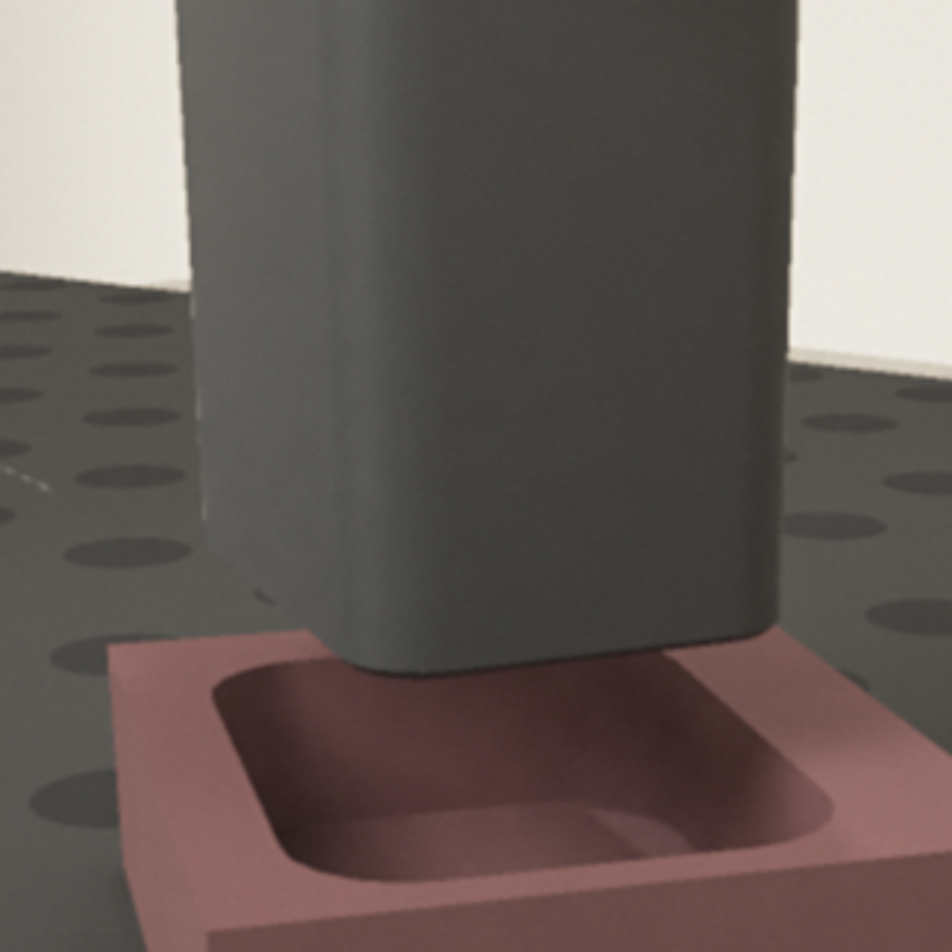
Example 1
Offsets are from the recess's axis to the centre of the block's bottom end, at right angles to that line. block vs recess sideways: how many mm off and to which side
2.2 mm, left
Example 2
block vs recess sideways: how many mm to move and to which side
2.2 mm, right
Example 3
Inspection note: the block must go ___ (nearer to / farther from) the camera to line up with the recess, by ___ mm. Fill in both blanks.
Nearer to, 8.8 mm
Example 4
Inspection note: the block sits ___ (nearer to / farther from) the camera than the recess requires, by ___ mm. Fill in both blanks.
Farther from, 8.8 mm
